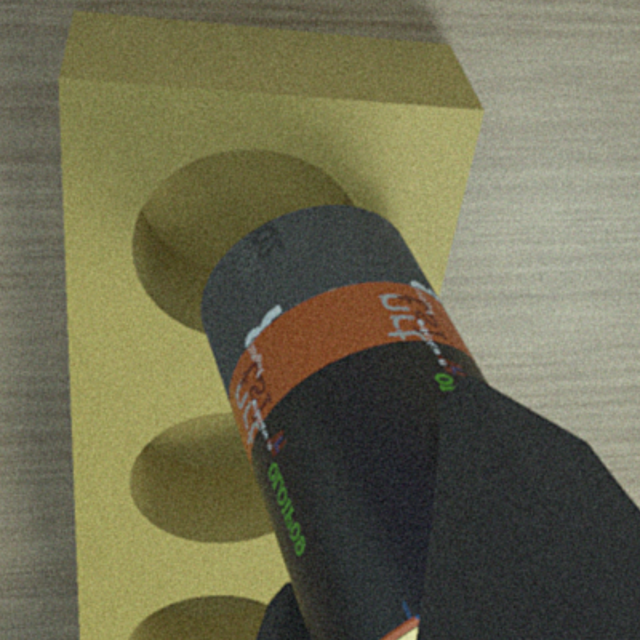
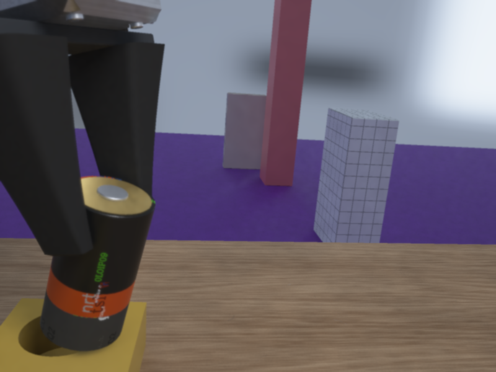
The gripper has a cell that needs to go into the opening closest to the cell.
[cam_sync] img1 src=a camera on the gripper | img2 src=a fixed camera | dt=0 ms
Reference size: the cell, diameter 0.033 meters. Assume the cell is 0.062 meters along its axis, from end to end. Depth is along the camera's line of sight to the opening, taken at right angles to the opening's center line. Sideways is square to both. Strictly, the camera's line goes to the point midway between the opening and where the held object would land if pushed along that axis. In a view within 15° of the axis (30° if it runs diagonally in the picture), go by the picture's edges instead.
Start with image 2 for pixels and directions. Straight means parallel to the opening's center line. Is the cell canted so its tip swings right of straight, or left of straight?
Left

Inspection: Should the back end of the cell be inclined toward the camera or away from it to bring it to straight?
The back end should be inclined 9° away from the camera.

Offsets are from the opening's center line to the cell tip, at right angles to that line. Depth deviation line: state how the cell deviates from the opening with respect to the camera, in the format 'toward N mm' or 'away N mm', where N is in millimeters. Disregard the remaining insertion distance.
toward 5 mm

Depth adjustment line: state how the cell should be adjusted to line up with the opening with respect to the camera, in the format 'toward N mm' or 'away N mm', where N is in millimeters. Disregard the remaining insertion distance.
away 5 mm

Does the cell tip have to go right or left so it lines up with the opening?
Left
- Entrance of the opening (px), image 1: [249, 251]
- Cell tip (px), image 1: [307, 290]
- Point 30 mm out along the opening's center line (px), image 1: [262, 383]
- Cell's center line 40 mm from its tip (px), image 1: [406, 504]
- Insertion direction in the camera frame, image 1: [-0.14, -0.61, 0.78]
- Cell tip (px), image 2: [82, 323]
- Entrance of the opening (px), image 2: [63, 331]
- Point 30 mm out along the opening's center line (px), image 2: [61, 266]
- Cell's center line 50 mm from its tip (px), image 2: [106, 220]
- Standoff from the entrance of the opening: 6 mm
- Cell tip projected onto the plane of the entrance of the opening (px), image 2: [82, 335]
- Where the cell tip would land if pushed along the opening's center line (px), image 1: [303, 268]
